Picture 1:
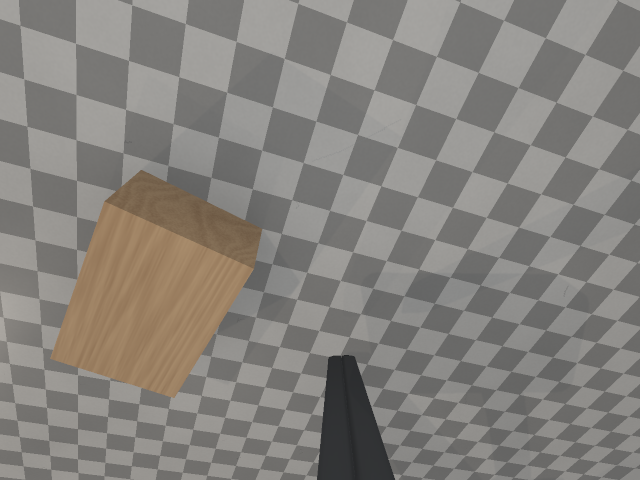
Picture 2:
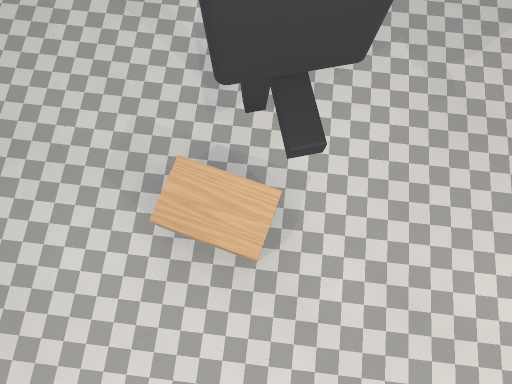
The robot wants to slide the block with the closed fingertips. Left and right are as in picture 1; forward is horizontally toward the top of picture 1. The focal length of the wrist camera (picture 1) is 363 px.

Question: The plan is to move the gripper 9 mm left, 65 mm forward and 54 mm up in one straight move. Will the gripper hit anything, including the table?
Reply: No.

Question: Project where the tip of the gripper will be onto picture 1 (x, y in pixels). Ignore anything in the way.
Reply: (320, 344)

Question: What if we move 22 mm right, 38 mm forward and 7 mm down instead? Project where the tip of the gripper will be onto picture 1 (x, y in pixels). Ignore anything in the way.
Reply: (421, 251)

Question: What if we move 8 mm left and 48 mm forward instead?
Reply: (314, 230)

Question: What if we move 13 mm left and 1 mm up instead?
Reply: (298, 369)
